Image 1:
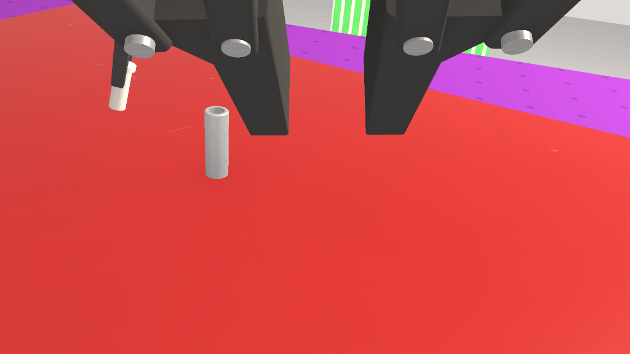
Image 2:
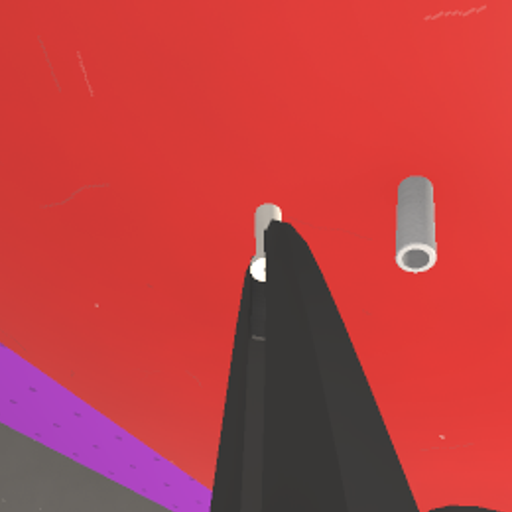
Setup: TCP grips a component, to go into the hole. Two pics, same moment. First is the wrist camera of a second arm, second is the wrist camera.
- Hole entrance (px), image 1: (216, 110)
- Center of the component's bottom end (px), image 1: (117, 107)
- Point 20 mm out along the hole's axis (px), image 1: (216, 65)
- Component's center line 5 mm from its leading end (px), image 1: (119, 95)
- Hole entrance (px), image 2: (415, 259)
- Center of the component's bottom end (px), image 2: (268, 213)
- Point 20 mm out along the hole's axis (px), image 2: (415, 317)
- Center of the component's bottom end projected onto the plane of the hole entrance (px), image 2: (270, 207)
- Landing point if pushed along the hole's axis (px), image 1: (117, 112)

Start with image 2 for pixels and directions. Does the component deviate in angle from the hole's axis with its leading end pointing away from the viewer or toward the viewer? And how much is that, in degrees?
4° toward

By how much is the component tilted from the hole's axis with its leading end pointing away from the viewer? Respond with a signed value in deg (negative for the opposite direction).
-4

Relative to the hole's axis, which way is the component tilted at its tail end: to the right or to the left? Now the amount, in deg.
13° right

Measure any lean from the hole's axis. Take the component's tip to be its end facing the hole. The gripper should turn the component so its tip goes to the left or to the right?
So the tip goes to the right.

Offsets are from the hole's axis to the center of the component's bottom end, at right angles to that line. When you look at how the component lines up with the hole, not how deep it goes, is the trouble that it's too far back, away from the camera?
No

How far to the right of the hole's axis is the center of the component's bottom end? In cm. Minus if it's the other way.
-3.87
